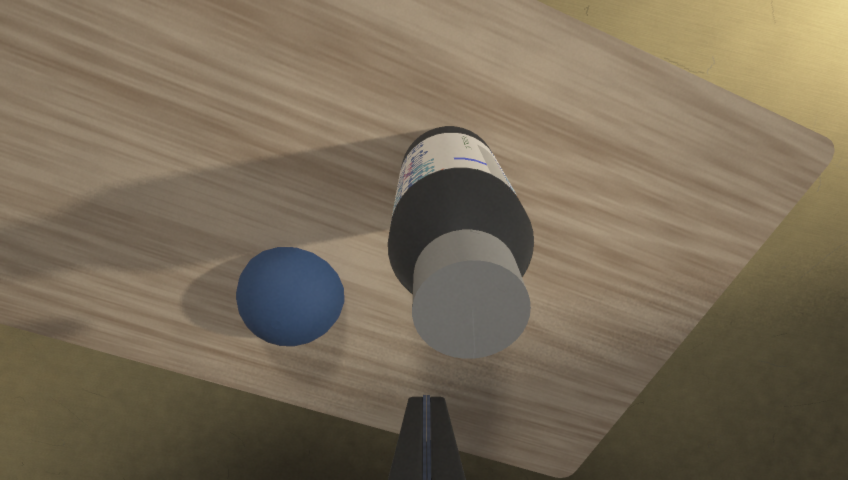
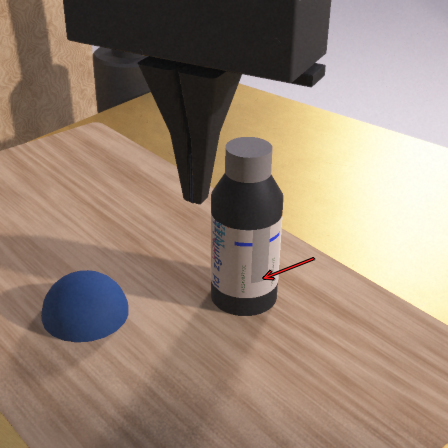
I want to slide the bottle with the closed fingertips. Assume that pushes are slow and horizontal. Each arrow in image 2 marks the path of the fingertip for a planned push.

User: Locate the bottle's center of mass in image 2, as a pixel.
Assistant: [245, 235]
